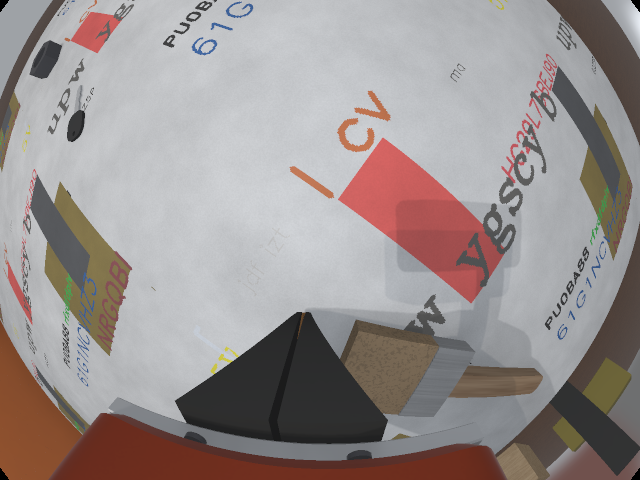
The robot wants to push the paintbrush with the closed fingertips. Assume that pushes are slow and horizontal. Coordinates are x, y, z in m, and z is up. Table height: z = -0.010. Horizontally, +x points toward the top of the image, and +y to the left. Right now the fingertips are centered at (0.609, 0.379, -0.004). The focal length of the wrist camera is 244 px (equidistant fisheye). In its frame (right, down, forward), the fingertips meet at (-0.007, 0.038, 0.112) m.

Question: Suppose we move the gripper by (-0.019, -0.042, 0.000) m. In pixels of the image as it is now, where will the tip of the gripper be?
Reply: (386, 350)

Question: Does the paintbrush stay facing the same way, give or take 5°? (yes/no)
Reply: yes
